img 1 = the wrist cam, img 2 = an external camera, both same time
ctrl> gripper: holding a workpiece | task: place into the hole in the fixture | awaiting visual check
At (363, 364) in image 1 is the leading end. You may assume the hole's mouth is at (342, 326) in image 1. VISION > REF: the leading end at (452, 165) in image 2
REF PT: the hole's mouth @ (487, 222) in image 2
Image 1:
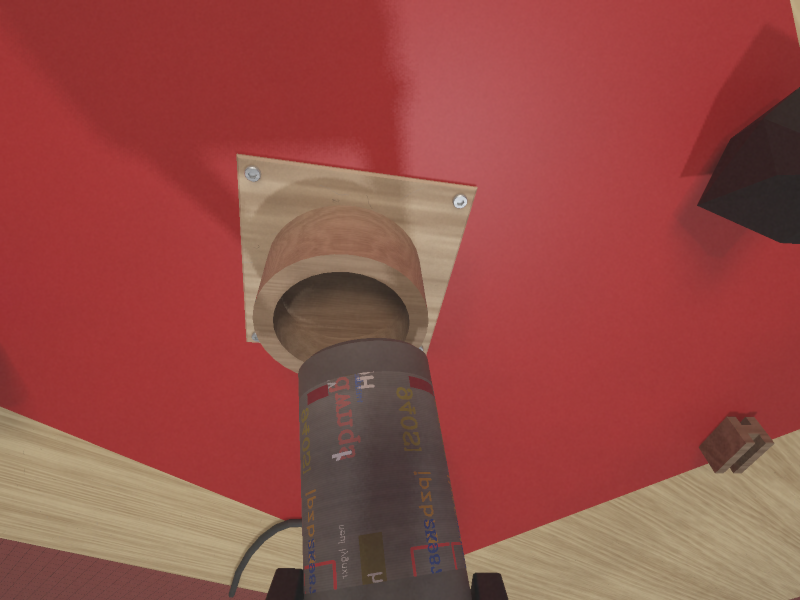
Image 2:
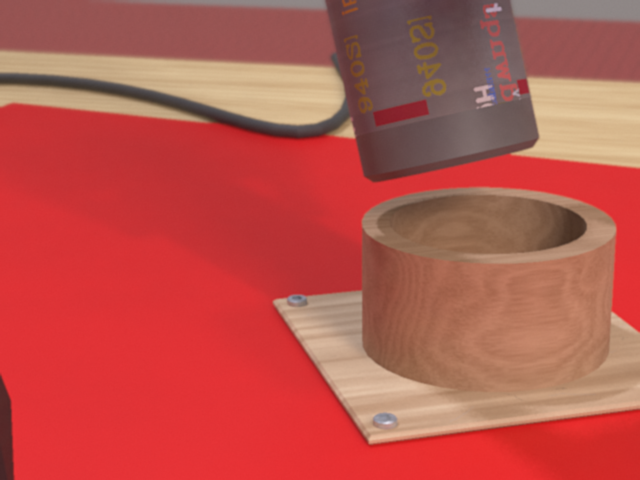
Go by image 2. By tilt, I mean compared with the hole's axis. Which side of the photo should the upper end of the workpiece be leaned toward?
The right.

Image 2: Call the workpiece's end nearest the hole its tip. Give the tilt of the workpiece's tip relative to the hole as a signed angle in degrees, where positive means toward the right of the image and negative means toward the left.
+13°

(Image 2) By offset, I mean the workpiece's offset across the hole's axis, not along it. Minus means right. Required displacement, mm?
-8.9 mm

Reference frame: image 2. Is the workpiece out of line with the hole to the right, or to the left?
left

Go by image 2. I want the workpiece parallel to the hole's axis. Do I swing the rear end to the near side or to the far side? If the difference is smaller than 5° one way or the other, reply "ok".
Near side

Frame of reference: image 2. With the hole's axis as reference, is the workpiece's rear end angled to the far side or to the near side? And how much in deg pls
Far side, 14°
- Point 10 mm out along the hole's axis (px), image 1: (341, 346)
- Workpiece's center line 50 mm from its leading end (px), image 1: (380, 525)
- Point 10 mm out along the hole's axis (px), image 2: (488, 183)
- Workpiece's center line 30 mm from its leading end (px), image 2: (426, 44)
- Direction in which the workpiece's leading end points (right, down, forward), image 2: [0.22, 0.97, 0.05]
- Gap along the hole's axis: 14.4 mm
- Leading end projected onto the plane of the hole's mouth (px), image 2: (451, 221)
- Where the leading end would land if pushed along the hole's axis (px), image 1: (363, 335)
